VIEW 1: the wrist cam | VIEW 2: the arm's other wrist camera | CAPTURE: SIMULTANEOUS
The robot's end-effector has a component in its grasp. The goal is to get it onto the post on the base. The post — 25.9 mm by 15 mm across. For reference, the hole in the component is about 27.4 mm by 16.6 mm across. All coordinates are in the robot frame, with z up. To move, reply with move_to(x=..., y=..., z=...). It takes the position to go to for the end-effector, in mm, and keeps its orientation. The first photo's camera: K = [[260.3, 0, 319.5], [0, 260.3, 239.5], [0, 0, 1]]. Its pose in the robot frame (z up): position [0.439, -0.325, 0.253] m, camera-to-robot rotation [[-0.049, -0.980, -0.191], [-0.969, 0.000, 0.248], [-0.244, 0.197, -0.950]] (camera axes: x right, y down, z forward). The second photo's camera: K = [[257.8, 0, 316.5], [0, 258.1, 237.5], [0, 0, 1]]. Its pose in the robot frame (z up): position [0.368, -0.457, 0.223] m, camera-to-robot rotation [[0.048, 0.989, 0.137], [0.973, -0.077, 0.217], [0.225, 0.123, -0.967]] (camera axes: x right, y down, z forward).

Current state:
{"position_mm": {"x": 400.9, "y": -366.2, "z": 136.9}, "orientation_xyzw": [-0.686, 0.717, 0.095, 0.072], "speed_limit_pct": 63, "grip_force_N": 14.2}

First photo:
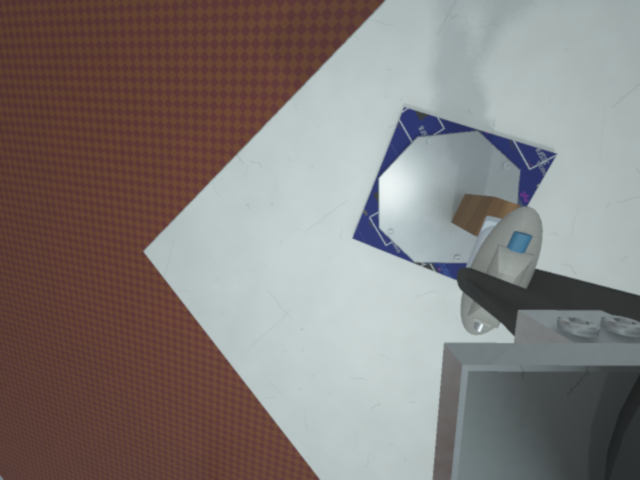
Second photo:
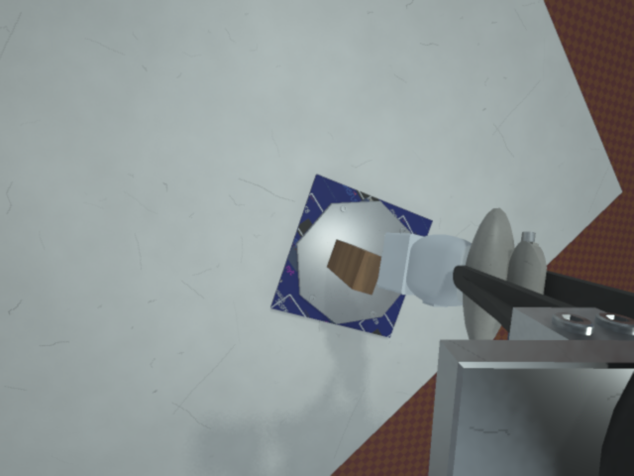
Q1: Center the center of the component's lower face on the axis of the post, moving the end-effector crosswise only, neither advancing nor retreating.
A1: move_to(x=412.5, y=-372.6, z=136.9)
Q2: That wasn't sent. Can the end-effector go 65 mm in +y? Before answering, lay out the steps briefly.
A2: Now at {"x": 400.9, "y": -366.2, "z": 136.9}
Move by {"x": 0.0, "y": 65.0, "z": 0.0}
x: 400.9 + 0.0 = 400.9
y: -366.2 + 65.0 = -301.2
z: 136.9 + 0.0 = 136.9
So: move_to(x=400.9, y=-301.2, z=136.9)
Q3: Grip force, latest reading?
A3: 14.2 N
